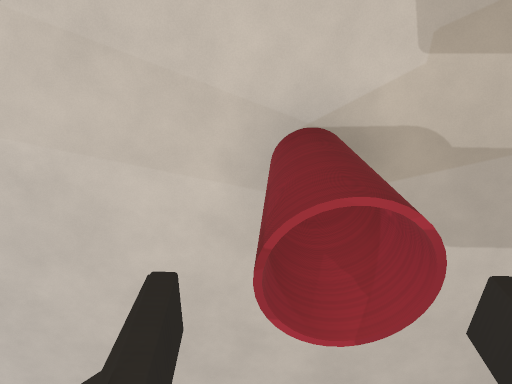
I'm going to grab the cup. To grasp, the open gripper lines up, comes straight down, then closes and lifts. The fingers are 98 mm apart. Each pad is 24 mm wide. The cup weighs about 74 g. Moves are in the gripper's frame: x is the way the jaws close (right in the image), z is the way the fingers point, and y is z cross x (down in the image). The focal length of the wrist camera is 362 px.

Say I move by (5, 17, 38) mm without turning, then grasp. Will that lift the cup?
Yes.

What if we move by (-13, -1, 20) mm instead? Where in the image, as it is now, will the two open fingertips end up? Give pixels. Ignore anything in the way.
(154, 261) and (413, 264)

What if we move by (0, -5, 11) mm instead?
(185, 268) and (462, 272)

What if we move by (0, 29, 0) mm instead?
(187, 361) and (452, 363)

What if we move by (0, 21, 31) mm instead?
(197, 286) and (423, 289)

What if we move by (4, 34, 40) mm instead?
(211, 294) and (417, 296)

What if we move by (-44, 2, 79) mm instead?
(124, 194) and (311, 197)

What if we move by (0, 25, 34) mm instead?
(199, 287) and (418, 290)
